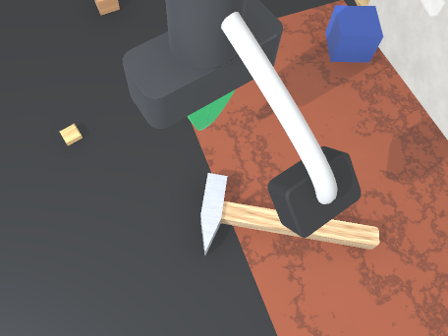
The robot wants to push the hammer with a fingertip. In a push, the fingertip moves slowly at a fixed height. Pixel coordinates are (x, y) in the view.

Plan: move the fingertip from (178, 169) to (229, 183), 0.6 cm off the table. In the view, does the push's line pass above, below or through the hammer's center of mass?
Above it

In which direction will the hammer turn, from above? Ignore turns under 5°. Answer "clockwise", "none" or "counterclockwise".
clockwise
